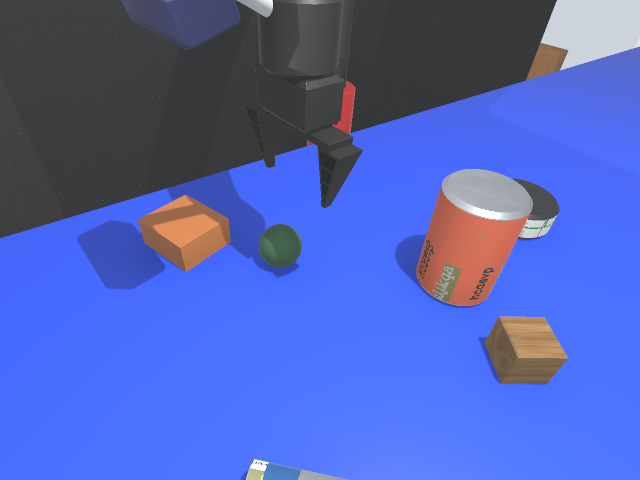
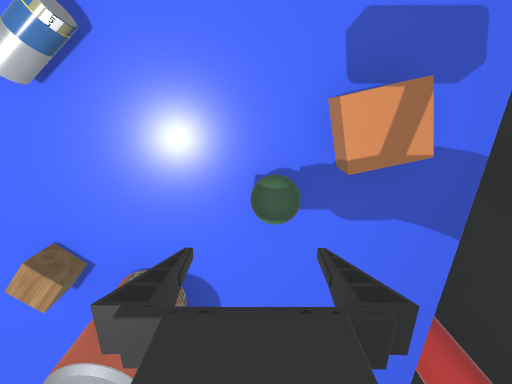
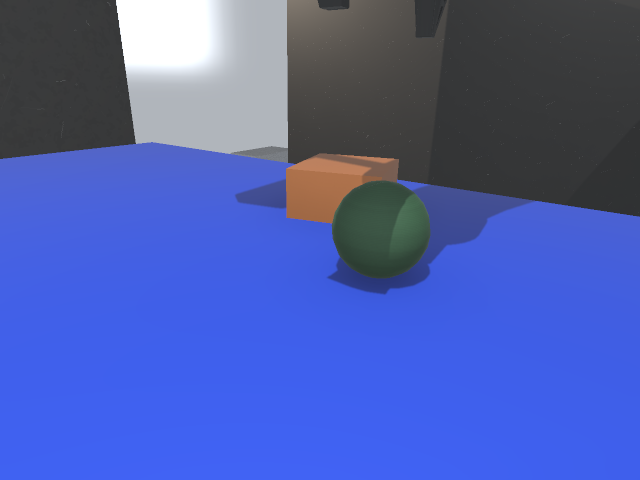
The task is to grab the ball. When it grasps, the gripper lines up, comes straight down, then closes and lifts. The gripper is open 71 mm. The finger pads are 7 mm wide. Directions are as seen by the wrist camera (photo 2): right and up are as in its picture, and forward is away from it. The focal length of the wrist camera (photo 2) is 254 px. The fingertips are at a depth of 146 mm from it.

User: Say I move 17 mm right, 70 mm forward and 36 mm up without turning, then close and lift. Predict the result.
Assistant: It's held firmly, and lifts cleanly.
